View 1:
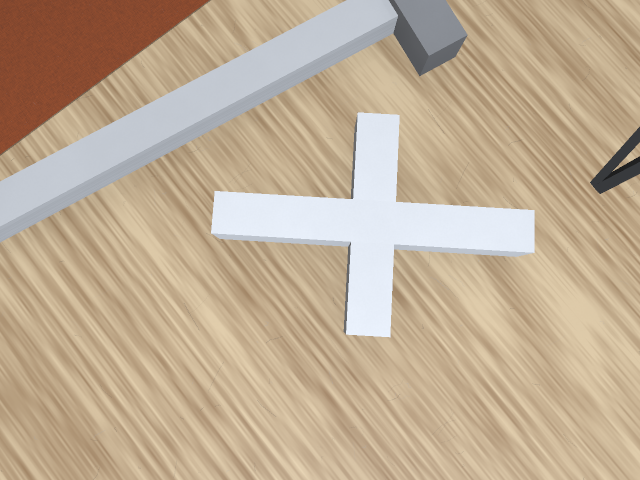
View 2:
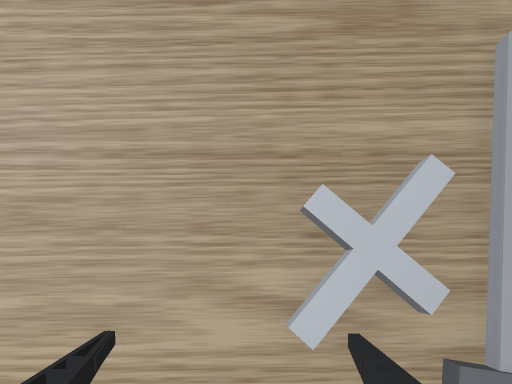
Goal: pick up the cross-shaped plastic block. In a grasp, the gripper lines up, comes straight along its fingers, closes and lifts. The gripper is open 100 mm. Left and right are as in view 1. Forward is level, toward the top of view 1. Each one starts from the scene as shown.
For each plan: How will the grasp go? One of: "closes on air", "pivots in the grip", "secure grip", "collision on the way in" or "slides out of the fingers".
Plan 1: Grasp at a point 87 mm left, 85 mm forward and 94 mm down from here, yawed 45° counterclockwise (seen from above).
secure grip
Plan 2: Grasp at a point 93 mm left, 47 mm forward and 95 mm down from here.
secure grip
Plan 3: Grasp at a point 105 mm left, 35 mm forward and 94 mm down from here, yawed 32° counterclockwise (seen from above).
collision on the way in
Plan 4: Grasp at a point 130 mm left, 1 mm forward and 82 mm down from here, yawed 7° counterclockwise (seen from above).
closes on air
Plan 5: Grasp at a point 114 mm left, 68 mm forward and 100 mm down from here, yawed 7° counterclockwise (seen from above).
collision on the way in
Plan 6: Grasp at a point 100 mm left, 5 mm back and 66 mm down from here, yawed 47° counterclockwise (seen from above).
closes on air
